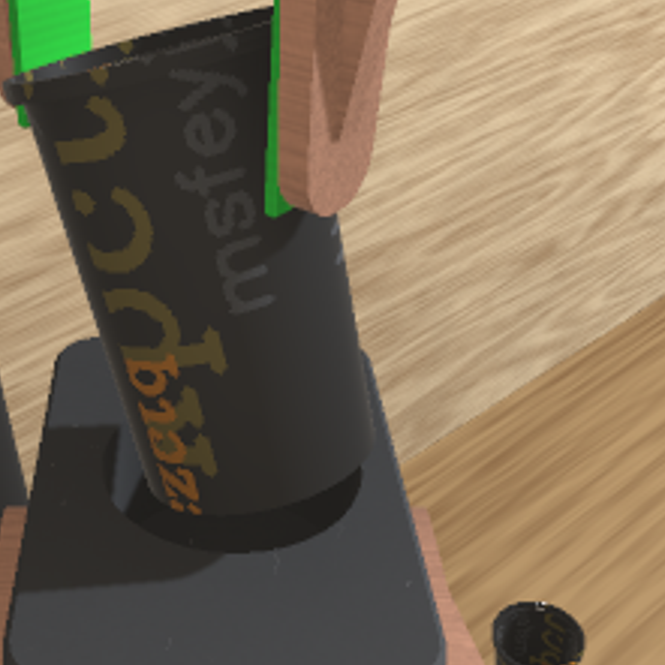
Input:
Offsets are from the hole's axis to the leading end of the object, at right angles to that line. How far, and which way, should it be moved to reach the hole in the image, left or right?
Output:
3.5 mm left
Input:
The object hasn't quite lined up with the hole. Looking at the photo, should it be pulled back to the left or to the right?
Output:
It should be pulled back to the left.
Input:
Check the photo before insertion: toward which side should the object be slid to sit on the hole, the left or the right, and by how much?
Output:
The left, 3.5 mm
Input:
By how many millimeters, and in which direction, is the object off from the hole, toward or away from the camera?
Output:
3.8 mm toward the camera
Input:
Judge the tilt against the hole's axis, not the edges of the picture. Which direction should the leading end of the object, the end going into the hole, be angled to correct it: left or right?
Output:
left
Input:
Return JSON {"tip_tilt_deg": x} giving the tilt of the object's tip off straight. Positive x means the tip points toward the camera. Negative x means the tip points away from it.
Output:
{"tip_tilt_deg": 11.5}
